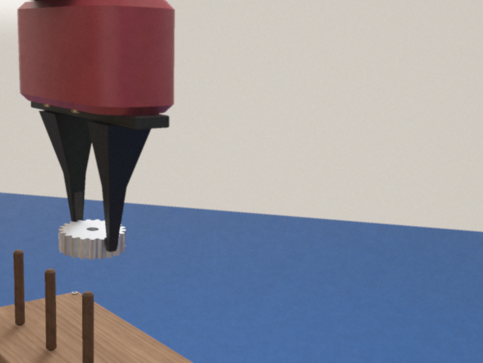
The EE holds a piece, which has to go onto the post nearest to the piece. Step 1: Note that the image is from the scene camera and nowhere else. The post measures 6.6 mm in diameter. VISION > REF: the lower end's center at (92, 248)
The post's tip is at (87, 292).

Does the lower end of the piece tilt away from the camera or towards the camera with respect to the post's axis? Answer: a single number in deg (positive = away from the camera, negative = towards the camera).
3
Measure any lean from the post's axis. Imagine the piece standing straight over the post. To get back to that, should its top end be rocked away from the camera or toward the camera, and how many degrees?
Away from the camera, 3 degrees.
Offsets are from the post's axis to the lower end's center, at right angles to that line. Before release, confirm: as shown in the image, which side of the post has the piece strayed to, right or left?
Right
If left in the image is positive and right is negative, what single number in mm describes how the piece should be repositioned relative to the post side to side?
+2.6 mm
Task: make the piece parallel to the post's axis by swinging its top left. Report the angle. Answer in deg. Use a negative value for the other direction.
1
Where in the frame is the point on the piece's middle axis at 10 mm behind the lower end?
(92, 231)
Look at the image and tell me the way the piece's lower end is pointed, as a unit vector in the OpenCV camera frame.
[-0.07, 0.97, 0.23]
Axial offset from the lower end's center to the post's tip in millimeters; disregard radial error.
25.2 mm
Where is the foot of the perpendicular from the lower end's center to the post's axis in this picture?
(87, 249)
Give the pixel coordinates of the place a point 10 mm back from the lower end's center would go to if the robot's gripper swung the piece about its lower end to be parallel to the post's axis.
(92, 231)
